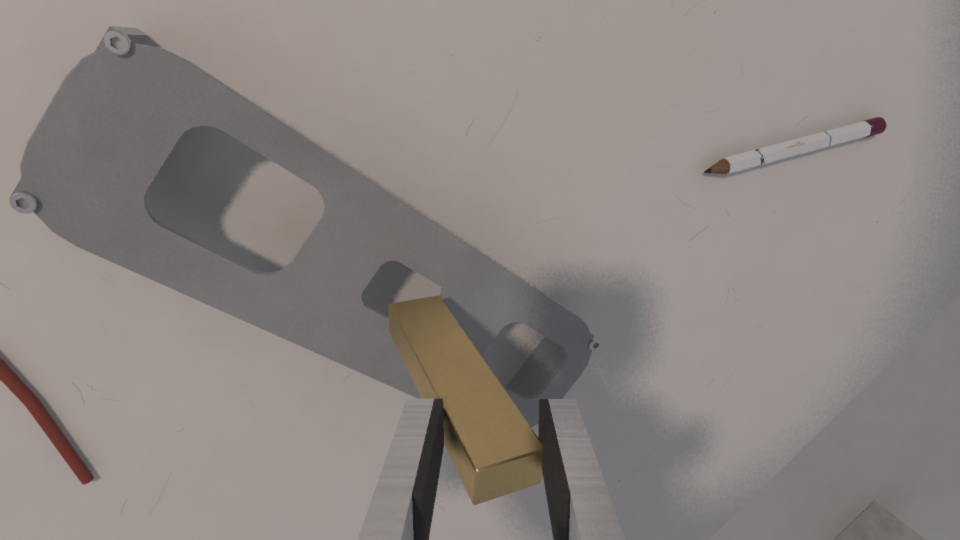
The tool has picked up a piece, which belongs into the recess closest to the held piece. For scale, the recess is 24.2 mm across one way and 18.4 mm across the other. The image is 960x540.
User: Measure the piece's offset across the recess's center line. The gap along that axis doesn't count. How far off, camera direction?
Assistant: 1.1 mm too far from the camera.
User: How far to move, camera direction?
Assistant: 1.1 mm toward the camera.
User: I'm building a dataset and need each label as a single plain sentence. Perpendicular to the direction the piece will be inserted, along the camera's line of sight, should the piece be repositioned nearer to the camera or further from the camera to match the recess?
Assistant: It should be repositioned nearer to the camera.
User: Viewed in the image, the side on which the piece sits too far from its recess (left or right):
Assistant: Right
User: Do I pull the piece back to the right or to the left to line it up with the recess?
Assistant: left
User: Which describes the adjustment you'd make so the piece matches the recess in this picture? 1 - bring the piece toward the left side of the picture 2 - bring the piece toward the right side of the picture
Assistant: 1
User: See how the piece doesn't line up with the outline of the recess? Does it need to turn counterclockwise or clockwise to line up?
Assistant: clockwise
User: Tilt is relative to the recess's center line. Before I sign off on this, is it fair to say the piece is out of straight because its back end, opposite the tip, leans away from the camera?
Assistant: Yes
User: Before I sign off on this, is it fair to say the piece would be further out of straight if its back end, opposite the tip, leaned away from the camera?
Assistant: Yes
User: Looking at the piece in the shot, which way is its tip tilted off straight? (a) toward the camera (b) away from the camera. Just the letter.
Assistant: a
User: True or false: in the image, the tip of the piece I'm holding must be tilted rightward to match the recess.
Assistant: True
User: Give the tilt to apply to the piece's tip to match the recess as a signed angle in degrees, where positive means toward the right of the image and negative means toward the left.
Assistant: +3°
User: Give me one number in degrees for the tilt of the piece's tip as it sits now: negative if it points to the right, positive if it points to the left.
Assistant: +3°
